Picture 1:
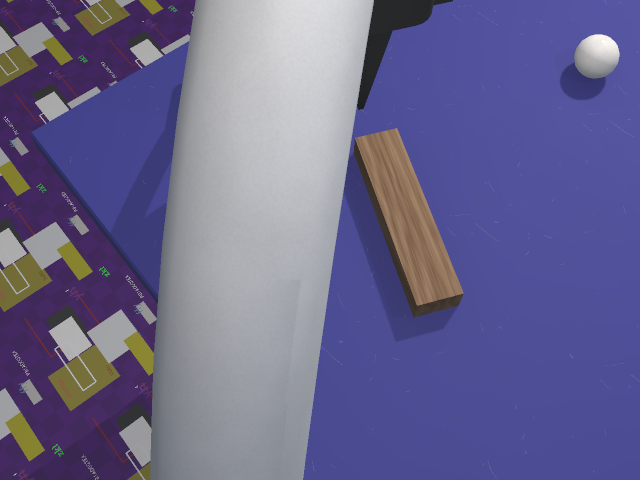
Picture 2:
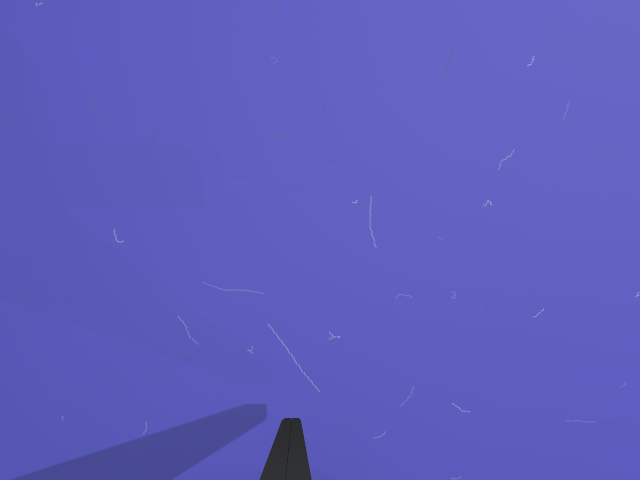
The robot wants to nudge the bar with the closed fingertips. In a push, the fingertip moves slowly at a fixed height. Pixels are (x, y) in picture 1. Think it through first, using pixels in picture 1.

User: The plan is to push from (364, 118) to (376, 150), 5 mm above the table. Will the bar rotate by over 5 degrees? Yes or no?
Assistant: Center of mass: (404, 218)
The line of the push goes through the center of mass.
That leaves almost no lever to turn it.
Answer: No
